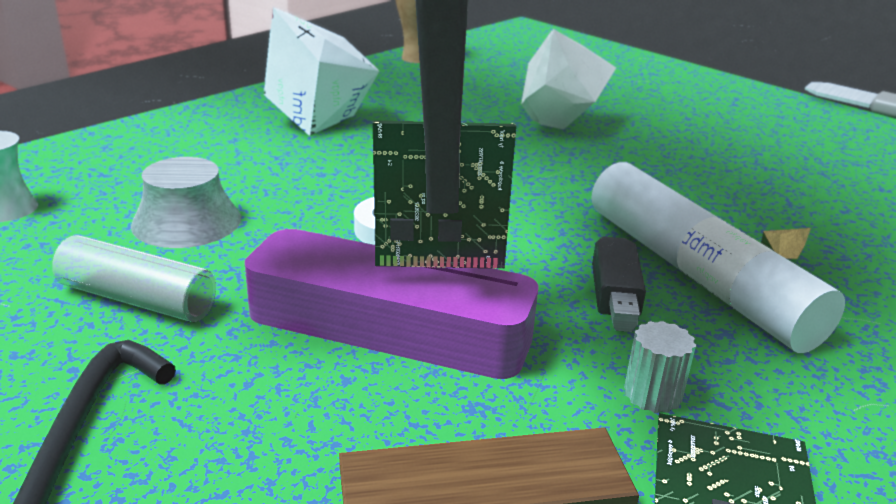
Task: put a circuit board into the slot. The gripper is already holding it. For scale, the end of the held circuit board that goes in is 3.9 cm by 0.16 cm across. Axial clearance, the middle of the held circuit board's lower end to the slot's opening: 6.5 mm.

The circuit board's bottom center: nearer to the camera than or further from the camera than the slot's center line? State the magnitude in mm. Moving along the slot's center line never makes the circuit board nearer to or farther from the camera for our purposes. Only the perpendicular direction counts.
nearer, 8 mm

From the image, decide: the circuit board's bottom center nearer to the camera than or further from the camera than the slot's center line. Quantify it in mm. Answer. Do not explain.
nearer, 8 mm

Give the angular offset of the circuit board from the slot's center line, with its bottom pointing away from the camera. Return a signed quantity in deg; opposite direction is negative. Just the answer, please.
+2

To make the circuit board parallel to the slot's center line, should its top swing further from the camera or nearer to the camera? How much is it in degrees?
further, 2°

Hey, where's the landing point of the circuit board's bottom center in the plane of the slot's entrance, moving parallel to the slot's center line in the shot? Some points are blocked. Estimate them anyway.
(439, 284)

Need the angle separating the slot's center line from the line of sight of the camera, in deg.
58°

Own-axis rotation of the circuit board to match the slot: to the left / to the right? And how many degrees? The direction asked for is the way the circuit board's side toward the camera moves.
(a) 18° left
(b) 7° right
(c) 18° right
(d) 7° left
a

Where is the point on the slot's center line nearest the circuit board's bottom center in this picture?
(457, 254)

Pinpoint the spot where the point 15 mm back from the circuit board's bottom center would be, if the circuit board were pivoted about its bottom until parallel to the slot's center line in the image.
(442, 222)

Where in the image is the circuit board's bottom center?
(440, 266)

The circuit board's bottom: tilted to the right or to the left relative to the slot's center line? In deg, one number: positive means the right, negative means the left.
+1

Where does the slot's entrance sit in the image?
(456, 271)
